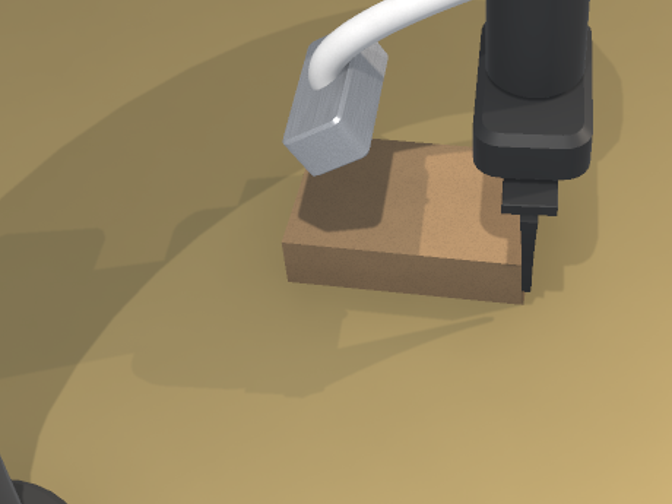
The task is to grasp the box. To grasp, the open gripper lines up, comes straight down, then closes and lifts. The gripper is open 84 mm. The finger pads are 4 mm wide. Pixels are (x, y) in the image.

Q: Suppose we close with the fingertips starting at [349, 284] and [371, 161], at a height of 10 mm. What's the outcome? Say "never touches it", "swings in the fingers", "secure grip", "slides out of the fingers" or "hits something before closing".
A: secure grip
